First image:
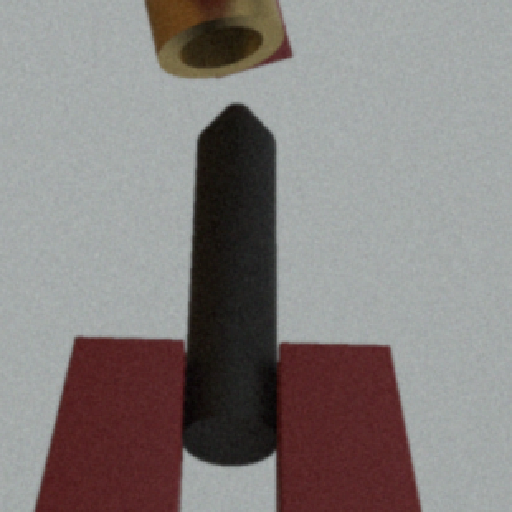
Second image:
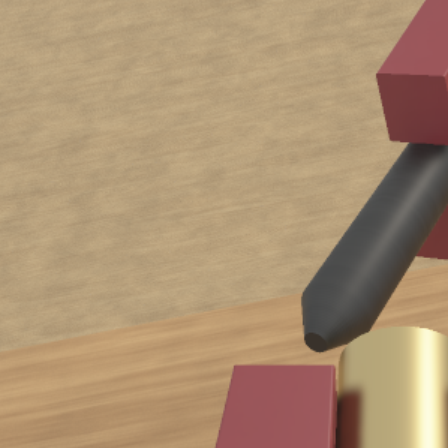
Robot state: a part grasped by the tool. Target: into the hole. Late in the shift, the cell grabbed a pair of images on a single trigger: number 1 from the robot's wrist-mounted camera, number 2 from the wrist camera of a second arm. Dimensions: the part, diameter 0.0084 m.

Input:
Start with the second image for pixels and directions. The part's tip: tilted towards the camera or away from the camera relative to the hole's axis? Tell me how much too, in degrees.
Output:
towards, 9 degrees

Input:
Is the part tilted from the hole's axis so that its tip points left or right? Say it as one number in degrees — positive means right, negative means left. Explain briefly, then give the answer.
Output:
Tip at (315, 342)
30 mm back along its center line: (421, 183)
If it were straight, that would be at (328, 141)
The difference has a component of 94.4 px right
At about 8.1 px/mm, that's 94.4 / 8.1 = 11.7 mm
Its tail end leans asin(11.7 / 30) = 23° that way, so its tip points left
=> -23

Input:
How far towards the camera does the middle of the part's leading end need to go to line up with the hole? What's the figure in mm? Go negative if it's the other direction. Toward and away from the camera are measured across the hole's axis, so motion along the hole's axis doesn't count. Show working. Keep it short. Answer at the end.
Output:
The second image: tip at (315, 342), hole at (403, 365)
The first image: tip at (237, 111), hole at (221, 48)
Let g be the gap along the axis, d the offset away from the second image's camera, and s the offset to the right in the second image
s ≈ -9.2 mm
In the second image it looks 2.3 mm out along the axis: 0.82 g - 0.57 d - 0.02 s = 2.3
In the first image it looks 0.1 mm across the axis (right is positive): -0.99 d - 0.12 s = 0.1
Solving: g = 3.3 mm, d = 1.0 mm
=> 1.0
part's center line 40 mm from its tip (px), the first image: (229, 440)
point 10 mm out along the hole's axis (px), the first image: (242, 136)
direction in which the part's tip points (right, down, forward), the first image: [0.04, -0.71, 0.70]
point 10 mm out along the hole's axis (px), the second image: (403, 288)
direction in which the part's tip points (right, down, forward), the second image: [-0.38, 0.52, -0.76]
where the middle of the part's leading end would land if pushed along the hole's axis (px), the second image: (314, 368)
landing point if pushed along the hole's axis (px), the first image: (230, 84)
